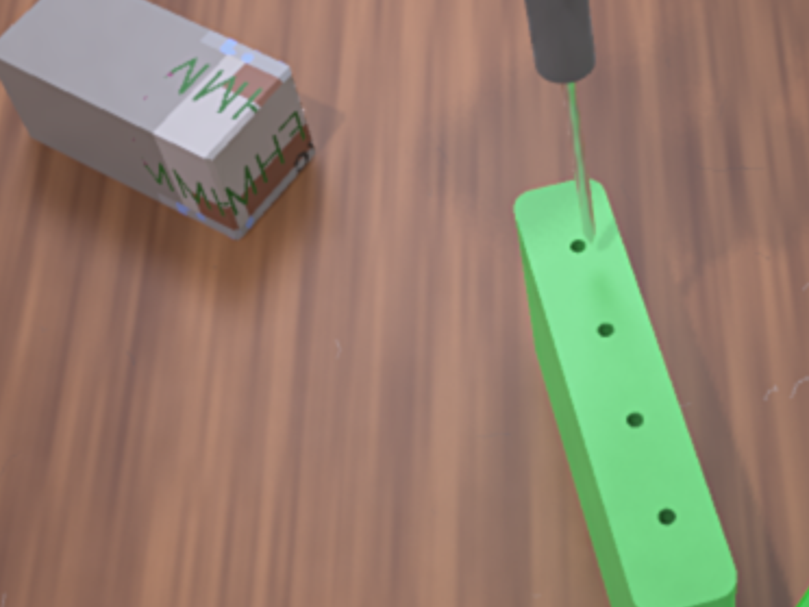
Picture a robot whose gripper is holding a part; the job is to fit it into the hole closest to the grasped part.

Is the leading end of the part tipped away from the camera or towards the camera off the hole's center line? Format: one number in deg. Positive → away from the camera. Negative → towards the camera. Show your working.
If it were straight, the part would be seen about 36° from end-on
It's seen about 38° from end-on
Its top leans 38 - 36 = 2° away from the camera, so its leading end points towards the camera
Answer: -2
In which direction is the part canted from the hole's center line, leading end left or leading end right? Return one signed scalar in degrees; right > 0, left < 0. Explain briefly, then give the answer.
Leading end at [591, 244]
50 mm back along its center line: [557, 5]
If it were straight, that would be at [571, 14]
The difference has a component of 13.4 px left
At about 7.85 px/mm, that's 13.4 / 7.85 = 1.7 mm
Its top leans asin(1.7 / 50) = 2° that way, so its leading end points right
Answer: 2
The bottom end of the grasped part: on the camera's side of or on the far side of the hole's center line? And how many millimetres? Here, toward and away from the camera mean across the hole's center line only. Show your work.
Leading end at [591, 244], hole at [578, 246]
Gap along the axis ≈ 3.7 mm
Pushed straight in, it lands at [592, 257]
Its miss has a component of 12.9 px towards the camera
Scale that way ≈ 5.22 px/mm
Offset = 12.9 / 5.22 = 2.5 mm
Answer: 2.5 mm to the camera's side
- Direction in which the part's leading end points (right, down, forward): [0.04, 0.57, 0.82]
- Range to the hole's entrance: 25.0 cm
